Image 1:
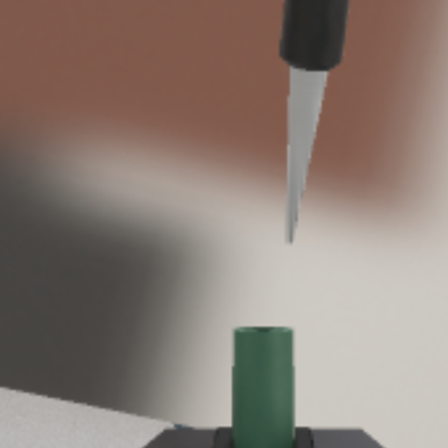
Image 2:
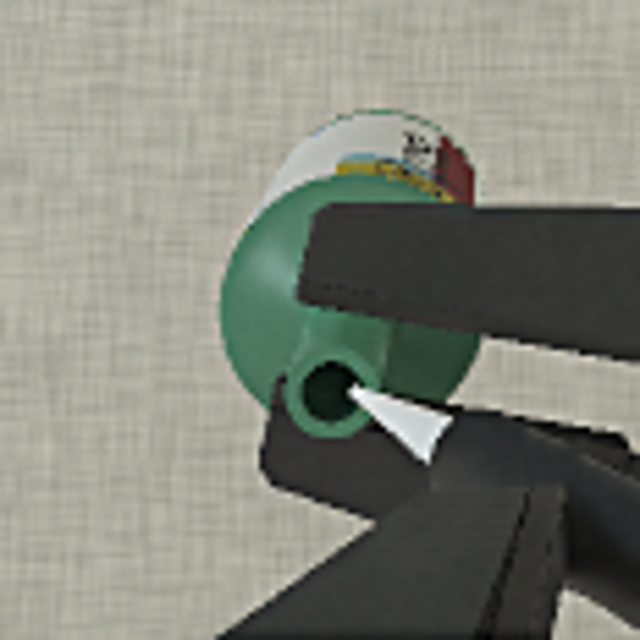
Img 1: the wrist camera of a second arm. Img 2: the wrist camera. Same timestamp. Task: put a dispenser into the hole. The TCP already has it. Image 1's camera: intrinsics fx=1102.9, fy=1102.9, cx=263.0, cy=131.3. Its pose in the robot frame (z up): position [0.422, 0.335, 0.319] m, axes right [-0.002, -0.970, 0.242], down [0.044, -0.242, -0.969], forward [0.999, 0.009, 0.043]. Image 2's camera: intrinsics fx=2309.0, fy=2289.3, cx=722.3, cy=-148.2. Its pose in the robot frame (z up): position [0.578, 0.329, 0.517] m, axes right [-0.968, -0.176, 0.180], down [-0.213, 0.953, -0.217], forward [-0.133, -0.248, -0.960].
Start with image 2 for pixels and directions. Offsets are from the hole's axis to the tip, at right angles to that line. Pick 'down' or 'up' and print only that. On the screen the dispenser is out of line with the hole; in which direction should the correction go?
down
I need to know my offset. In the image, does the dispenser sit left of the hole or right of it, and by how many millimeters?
Right of it, 2.8 mm
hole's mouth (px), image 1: (263, 329)
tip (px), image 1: (289, 242)
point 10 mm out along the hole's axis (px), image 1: (263, 255)
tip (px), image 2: (356, 392)
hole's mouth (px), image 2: (331, 392)
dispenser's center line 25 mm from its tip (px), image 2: (473, 459)
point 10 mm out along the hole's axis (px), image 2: (324, 421)
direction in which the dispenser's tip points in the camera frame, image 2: [-0.49, 0.00, 0.87]
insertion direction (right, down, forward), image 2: [-0.10, -0.01, 0.99]
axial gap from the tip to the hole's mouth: 0.0118 m
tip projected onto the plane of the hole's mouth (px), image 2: (363, 359)
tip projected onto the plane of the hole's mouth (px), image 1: (289, 330)
